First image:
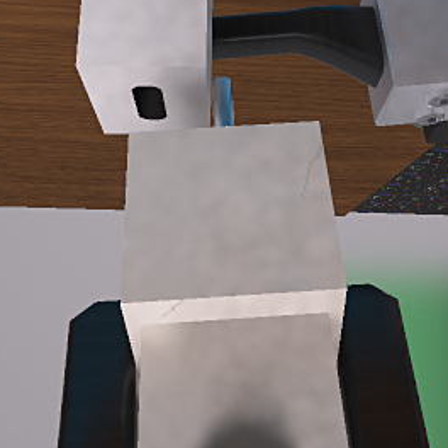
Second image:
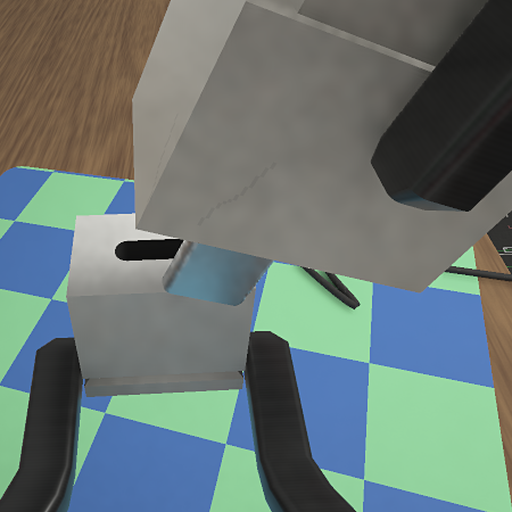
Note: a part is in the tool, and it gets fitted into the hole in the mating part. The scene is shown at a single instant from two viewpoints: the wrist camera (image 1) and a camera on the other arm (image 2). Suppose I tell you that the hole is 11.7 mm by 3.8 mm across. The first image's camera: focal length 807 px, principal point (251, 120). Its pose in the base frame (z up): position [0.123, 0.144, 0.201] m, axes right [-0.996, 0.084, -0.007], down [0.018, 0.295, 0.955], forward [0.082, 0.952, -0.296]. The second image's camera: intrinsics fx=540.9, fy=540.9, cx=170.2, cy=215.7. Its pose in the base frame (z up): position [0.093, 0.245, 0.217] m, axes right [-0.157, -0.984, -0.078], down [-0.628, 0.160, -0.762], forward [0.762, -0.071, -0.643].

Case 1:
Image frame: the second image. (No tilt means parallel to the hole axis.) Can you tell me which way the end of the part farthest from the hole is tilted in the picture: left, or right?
Right

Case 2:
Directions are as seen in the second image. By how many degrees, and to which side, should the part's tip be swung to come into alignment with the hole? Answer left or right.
22 degrees, right
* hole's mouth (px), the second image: (159, 249)
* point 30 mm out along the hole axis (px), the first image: (138, 343)
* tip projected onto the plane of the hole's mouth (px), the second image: (201, 303)
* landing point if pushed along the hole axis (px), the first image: (223, 90)
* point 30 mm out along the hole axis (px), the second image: (151, 22)
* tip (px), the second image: (201, 292)
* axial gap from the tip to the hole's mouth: 2 mm
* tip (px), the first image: (223, 105)
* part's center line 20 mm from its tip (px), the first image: (230, 239)
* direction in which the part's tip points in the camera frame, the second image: [-0.37, 0.69, 0.63]
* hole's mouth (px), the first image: (150, 103)

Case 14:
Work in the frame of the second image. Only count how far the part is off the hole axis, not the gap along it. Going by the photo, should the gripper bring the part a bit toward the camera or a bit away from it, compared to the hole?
A bit away from the camera, 9 mm.

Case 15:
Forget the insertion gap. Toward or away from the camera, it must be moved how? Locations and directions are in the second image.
Away from the camera

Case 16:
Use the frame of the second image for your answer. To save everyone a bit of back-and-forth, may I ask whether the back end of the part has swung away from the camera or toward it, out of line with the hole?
Toward
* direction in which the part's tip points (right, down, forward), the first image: [-0.07, -0.73, 0.68]
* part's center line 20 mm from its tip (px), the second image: (288, 163)
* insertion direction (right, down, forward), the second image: [0.01, 0.76, 0.65]
